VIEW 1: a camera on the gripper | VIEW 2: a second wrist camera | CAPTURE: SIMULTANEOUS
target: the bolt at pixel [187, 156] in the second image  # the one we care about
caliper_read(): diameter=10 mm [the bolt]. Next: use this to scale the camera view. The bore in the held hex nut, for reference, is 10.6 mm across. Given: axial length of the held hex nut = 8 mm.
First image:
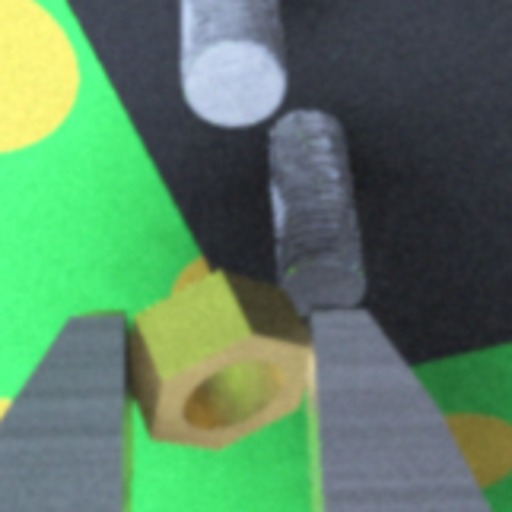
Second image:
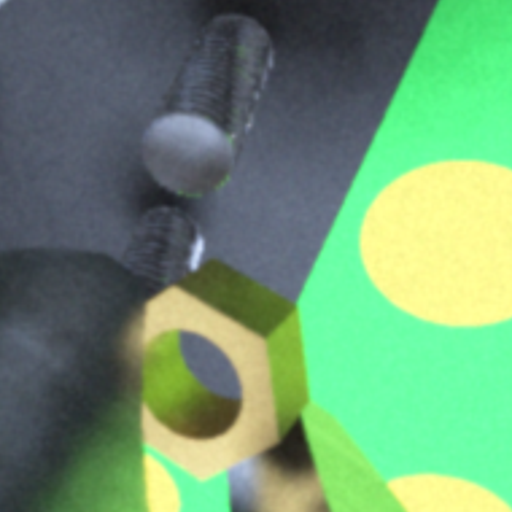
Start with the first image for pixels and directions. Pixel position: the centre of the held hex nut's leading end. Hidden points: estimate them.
(203, 330)

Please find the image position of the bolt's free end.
(323, 291)

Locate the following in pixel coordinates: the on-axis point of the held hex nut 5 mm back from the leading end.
(221, 368)

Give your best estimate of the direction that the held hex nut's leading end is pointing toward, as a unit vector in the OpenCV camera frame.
[-0.39, -0.73, 0.56]

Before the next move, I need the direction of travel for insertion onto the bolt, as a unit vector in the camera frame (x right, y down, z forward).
[-0.06, -0.75, 0.66]

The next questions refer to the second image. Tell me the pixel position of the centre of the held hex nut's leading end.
(227, 347)

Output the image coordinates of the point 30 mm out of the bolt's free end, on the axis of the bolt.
(97, 351)

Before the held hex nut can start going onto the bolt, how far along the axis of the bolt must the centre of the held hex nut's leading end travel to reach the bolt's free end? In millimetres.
12 mm

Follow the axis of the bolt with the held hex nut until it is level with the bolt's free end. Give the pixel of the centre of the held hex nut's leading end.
(248, 275)

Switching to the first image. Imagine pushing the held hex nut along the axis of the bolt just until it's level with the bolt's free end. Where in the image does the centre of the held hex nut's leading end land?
(202, 247)

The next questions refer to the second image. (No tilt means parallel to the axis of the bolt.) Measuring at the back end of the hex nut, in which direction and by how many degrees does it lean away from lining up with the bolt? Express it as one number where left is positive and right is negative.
+17.4°

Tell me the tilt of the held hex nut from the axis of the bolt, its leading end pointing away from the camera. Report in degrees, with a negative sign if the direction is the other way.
10.1

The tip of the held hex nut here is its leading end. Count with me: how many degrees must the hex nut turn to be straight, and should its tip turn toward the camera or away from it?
10.1 degrees, toward the camera.

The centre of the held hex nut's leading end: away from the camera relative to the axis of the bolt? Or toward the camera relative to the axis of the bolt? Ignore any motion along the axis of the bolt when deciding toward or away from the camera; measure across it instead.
away

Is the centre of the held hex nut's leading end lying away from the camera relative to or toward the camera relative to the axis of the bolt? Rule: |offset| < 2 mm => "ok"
away

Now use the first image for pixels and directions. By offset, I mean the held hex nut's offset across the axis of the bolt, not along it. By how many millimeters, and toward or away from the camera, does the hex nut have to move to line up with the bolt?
8 mm away from the camera.

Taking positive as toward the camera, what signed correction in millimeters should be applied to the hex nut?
-8 mm
